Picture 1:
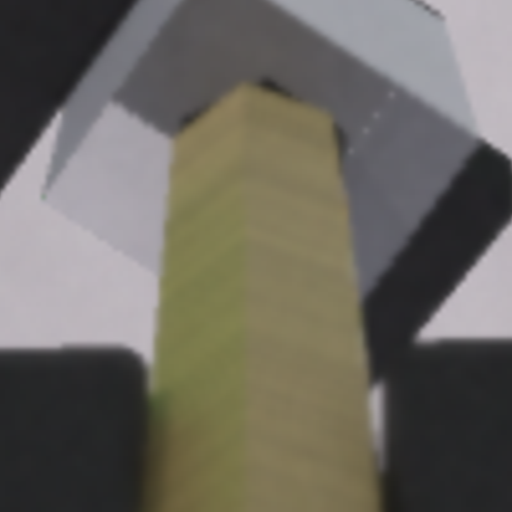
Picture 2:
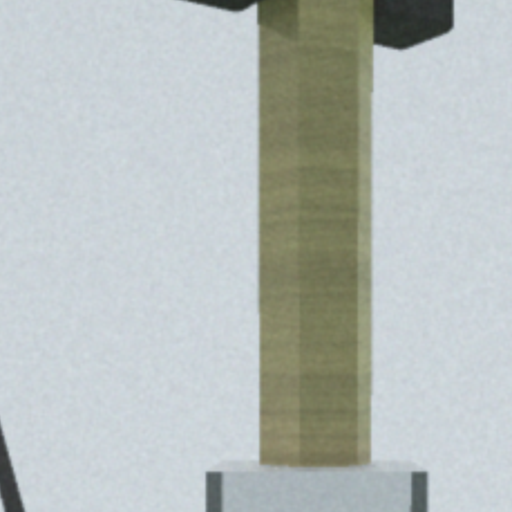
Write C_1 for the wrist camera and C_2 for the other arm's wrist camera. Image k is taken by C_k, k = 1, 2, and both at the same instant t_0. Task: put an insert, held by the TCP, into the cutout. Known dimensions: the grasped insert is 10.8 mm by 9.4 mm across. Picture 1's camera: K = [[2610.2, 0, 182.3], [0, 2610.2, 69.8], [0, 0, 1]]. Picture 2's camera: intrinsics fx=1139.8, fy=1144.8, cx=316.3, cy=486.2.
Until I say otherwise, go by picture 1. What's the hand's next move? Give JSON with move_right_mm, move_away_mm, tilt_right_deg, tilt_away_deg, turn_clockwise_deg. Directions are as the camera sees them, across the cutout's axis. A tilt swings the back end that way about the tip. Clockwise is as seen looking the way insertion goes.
{"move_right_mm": 0.0, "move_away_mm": 0.1, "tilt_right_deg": 0, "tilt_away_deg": 0, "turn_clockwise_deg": 14}
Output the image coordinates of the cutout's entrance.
(260, 170)
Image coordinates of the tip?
(259, 170)
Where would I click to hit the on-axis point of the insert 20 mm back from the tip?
(262, 285)
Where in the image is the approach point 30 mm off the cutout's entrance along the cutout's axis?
(264, 357)
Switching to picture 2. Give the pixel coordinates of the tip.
(316, 463)
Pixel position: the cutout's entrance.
(316, 465)
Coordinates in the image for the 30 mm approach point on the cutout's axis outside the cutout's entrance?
(316, 137)
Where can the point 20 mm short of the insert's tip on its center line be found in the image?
(316, 247)
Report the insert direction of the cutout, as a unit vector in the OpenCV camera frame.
[0.00, 1.00, 0.08]
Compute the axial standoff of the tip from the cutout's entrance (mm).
0.2
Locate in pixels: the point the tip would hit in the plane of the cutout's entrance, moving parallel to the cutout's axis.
(316, 465)
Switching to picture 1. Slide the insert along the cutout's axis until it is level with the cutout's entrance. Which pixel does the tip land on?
(259, 169)
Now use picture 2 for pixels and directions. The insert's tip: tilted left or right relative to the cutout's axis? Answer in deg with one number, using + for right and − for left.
0.0
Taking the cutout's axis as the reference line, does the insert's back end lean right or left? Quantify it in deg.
0.0 degrees
